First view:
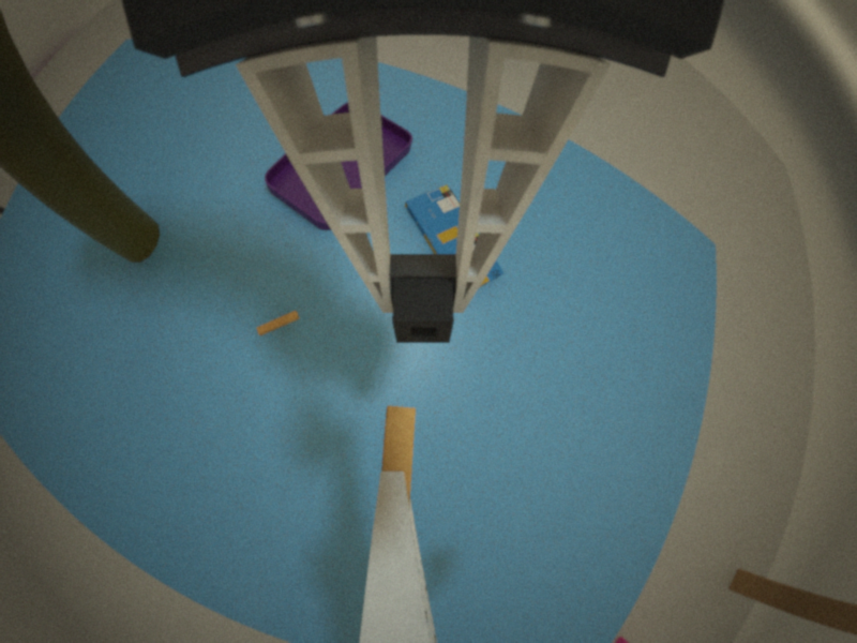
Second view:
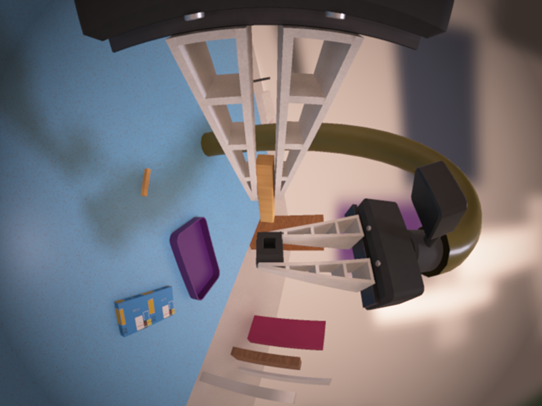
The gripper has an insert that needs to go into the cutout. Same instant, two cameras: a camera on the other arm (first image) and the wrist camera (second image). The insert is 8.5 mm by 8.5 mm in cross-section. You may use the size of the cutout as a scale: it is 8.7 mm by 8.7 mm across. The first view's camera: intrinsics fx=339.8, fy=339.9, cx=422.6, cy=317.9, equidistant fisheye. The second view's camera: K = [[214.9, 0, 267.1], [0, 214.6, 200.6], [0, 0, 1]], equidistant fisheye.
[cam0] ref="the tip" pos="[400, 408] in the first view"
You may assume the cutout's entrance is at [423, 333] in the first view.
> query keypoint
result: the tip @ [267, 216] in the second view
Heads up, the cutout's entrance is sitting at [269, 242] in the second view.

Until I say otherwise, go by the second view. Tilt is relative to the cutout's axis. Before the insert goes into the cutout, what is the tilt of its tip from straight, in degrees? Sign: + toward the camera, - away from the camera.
+3.3°
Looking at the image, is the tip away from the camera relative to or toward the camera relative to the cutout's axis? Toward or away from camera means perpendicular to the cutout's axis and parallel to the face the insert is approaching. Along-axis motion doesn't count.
Away
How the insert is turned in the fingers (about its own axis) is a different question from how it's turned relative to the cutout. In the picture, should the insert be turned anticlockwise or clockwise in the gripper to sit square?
anticlockwise
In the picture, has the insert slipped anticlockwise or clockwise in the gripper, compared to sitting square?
clockwise
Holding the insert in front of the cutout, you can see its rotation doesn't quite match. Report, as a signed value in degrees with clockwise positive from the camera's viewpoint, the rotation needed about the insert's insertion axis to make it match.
-8.7 degrees
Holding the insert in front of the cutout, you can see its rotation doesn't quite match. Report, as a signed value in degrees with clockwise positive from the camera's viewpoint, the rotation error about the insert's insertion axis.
+8.7 degrees
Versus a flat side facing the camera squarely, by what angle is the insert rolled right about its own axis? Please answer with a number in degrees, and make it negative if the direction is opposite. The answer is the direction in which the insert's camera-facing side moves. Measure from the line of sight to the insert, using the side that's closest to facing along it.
-10.1
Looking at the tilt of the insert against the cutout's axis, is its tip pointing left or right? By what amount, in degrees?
1.0° right
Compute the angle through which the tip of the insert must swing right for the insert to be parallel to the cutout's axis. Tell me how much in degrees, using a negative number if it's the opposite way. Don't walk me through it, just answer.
-1.0
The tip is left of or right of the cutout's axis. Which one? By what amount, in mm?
1.1 mm left
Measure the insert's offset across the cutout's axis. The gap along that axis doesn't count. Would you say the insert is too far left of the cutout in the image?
Yes
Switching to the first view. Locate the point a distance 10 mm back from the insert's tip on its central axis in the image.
[398, 441]
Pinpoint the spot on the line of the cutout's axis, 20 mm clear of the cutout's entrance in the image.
[423, 393]
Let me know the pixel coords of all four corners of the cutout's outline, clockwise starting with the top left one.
[409, 328], [437, 328], [436, 338], [410, 338]
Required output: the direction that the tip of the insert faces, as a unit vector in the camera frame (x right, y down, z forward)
[0.06, -0.92, 0.40]
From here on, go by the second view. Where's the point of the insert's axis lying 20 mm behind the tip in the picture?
[266, 196]
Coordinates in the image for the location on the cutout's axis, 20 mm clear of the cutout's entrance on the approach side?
[269, 229]
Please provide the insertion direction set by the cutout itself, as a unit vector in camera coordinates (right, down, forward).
[0.01, 0.60, 0.80]
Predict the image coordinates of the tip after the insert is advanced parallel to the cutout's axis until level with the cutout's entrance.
[268, 234]
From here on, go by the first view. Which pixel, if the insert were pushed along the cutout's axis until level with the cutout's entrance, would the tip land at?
[402, 334]
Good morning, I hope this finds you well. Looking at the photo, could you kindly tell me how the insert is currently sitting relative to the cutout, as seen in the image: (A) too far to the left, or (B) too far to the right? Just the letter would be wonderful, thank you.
A
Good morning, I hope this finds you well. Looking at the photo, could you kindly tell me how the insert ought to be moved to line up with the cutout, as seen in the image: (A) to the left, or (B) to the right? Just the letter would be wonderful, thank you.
B
